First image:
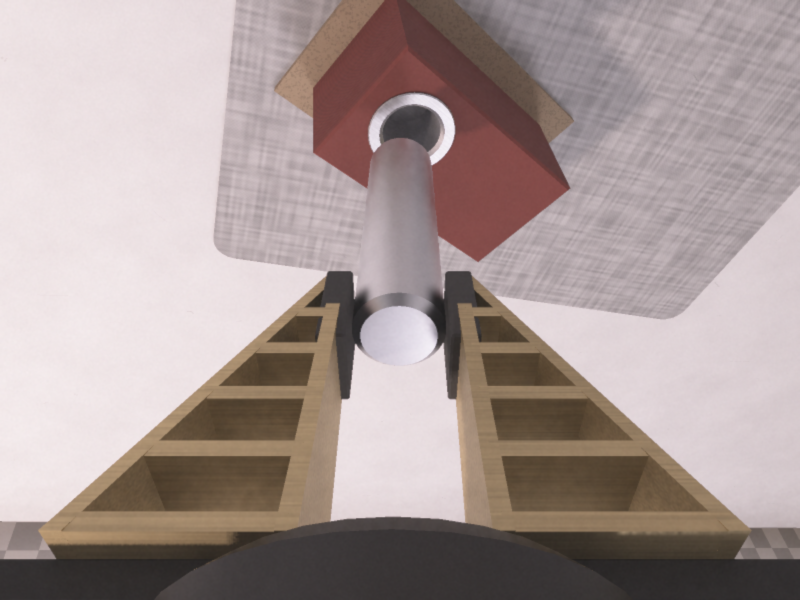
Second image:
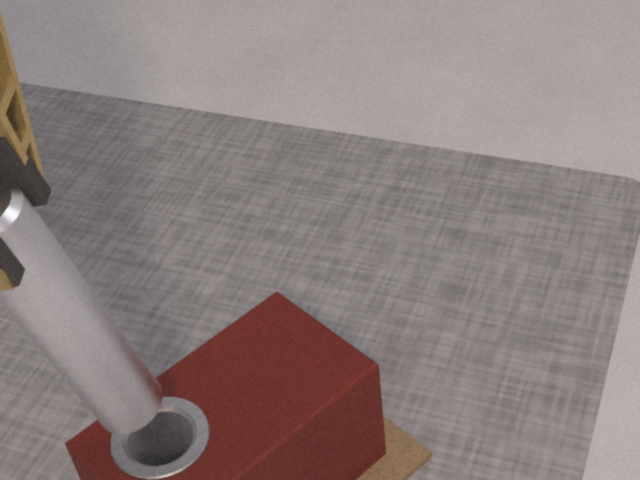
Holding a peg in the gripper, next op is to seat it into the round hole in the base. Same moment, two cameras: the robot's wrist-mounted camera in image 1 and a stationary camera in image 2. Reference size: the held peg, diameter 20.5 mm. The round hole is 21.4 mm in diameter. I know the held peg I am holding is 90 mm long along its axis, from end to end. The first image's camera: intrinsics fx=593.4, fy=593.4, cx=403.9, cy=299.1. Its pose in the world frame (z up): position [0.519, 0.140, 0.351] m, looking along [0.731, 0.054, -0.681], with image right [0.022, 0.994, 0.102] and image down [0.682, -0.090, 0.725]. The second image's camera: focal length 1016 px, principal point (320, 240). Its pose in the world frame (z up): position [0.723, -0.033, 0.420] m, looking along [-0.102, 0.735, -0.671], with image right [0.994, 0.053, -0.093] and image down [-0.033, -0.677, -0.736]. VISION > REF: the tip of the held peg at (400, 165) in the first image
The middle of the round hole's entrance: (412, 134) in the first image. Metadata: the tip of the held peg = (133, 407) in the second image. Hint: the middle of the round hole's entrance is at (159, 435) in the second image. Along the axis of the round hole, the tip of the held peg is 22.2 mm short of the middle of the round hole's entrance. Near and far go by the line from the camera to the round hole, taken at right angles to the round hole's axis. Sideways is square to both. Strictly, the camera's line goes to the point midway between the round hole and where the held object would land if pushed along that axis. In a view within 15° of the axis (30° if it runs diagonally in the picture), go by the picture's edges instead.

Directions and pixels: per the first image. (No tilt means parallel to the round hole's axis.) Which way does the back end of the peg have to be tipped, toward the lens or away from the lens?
Away from the lens

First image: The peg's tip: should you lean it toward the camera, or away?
toward
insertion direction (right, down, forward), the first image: [-0.10, -0.73, 0.68]

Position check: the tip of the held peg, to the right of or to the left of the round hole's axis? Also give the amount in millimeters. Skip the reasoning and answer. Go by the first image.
left, 5.8 mm

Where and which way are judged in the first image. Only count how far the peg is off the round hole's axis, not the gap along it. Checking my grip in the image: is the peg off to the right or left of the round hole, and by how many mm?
Left, 5.8 mm

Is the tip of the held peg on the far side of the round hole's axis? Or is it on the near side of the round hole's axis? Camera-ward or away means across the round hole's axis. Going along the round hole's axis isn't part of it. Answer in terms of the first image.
near side

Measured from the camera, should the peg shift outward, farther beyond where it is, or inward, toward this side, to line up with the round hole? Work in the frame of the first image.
Outward
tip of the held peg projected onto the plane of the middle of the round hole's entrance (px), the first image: (394, 130)

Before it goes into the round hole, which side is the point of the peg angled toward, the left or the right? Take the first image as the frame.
It's angled toward the right.

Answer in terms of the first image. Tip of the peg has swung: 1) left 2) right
2
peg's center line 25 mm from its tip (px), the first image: (400, 199)
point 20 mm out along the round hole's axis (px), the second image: (146, 395)
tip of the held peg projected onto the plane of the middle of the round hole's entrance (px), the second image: (148, 451)
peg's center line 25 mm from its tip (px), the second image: (97, 360)

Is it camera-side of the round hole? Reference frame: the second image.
Yes.

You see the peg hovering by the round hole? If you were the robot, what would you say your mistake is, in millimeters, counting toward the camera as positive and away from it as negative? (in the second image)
+4.7 mm
